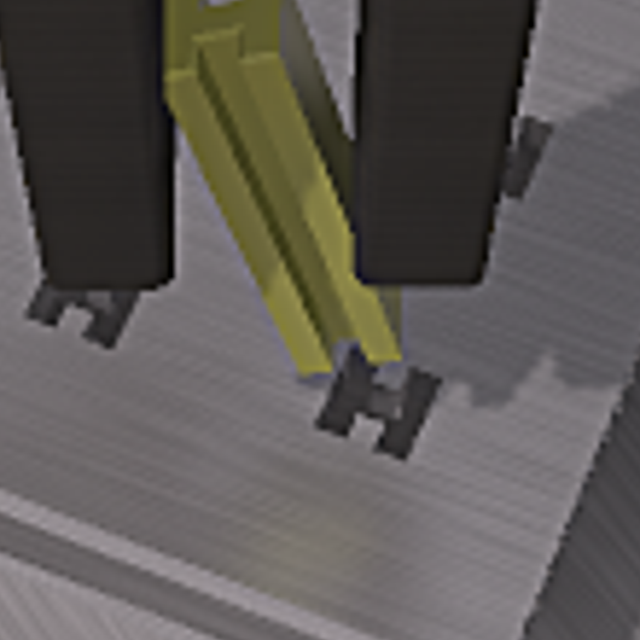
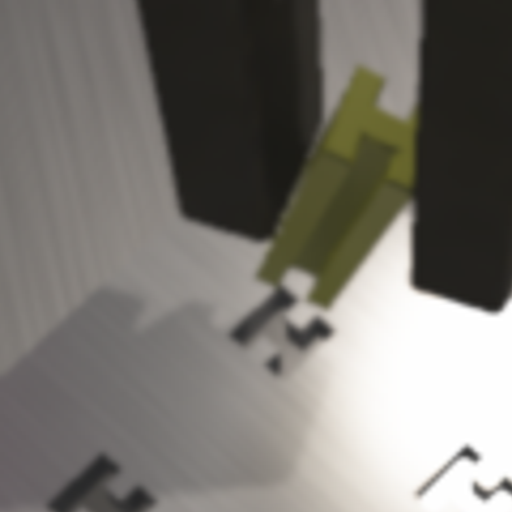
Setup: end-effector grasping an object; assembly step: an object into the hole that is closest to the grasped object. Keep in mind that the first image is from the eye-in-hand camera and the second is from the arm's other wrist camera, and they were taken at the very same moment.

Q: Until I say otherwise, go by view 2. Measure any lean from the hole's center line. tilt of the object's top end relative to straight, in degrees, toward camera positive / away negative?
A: +14°

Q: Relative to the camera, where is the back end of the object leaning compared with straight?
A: Toward the camera

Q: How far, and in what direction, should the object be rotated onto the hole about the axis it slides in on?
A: 23 degrees clockwise

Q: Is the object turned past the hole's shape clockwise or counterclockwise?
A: counterclockwise

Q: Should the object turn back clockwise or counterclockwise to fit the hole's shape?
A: clockwise

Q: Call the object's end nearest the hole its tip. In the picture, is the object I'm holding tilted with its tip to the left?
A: Yes

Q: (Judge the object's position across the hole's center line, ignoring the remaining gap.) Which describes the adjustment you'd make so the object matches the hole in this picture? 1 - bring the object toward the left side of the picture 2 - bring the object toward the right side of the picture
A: 1

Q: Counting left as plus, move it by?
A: 2.8 mm

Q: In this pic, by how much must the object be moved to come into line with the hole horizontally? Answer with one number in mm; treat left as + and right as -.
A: +2.8 mm
